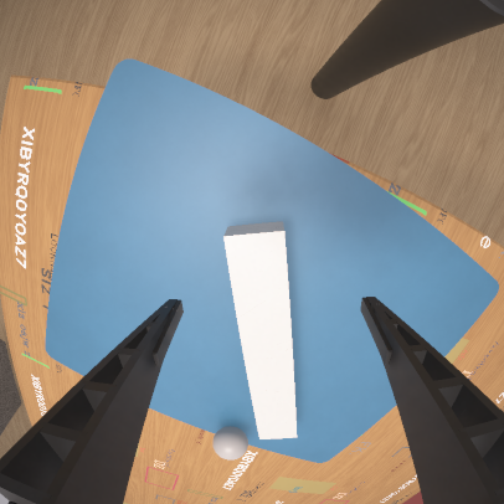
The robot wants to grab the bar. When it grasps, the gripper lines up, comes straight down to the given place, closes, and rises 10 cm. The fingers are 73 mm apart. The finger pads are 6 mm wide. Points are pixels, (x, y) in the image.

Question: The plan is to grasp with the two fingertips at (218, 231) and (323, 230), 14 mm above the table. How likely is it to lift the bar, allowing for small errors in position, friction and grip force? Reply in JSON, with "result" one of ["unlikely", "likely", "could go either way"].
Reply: {"result": "could go either way"}
